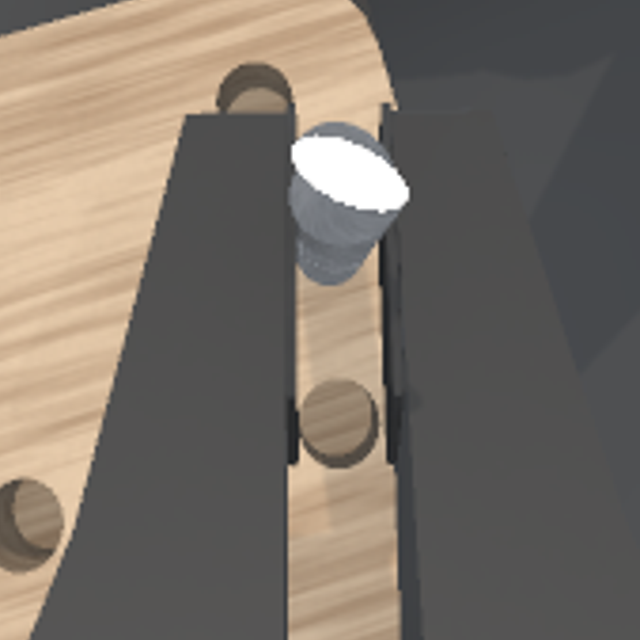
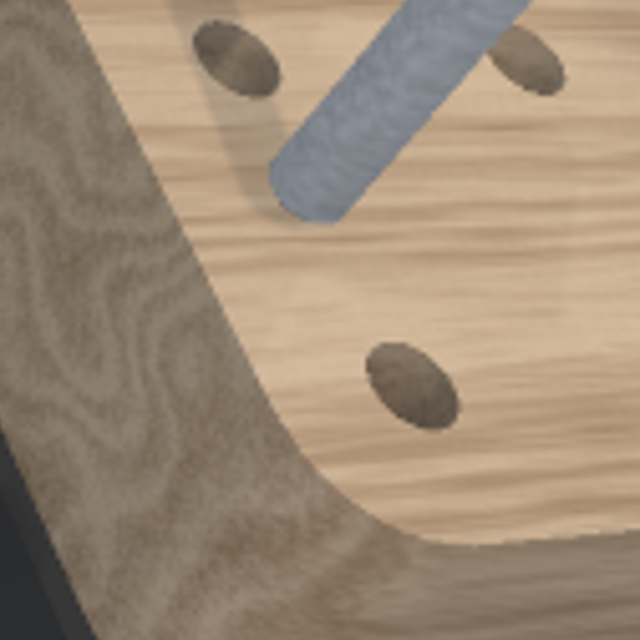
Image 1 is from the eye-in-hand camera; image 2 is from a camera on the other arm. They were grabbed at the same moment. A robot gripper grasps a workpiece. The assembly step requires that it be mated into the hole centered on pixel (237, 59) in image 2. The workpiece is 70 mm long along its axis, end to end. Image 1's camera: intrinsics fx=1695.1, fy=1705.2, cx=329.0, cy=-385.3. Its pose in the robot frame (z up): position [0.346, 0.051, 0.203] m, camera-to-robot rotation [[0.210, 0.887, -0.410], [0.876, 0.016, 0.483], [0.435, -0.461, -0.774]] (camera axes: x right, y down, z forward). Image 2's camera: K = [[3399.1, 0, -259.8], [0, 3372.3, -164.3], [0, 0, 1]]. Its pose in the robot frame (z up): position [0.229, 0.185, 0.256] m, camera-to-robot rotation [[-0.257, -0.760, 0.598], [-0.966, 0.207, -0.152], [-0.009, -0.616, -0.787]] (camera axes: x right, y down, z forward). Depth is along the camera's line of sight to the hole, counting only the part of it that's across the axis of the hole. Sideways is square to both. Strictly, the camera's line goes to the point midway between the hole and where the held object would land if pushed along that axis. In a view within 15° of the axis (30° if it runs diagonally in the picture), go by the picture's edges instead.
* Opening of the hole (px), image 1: (338, 423)
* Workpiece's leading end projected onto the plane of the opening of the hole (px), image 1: (329, 250)
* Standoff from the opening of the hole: 2.2 mm

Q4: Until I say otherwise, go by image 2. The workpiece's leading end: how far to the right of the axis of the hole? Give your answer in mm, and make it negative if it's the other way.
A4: +8.9
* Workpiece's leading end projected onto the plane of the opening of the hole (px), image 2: (285, 214)

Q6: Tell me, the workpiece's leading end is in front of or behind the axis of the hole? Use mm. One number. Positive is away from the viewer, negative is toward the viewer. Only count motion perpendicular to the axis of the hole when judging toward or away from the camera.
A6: -10.0

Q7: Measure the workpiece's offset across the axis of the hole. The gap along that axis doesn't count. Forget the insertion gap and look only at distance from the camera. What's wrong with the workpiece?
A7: Too close to the camera.
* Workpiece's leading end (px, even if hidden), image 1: (329, 249)
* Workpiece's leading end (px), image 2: (302, 194)
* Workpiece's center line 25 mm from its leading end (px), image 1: (334, 231)

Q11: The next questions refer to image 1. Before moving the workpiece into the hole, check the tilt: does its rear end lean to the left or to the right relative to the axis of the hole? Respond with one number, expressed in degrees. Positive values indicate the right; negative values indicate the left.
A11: 0

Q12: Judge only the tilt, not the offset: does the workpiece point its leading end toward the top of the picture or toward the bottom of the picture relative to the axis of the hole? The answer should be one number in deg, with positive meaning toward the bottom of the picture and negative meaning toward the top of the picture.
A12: 0
